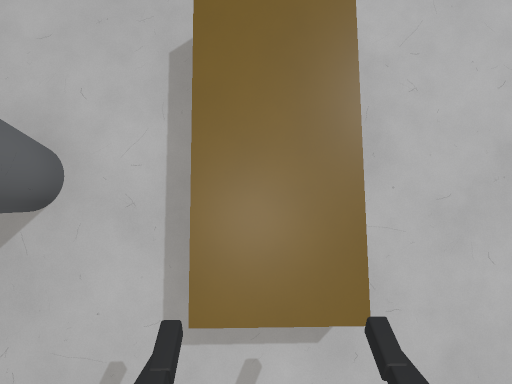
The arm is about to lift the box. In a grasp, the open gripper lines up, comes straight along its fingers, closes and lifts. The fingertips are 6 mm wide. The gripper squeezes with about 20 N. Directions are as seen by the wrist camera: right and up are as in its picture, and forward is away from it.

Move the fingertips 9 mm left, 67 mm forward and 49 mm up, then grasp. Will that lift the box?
No.

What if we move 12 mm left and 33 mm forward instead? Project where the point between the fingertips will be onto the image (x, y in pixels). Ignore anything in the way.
(246, 299)

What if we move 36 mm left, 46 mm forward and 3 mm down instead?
(201, 296)
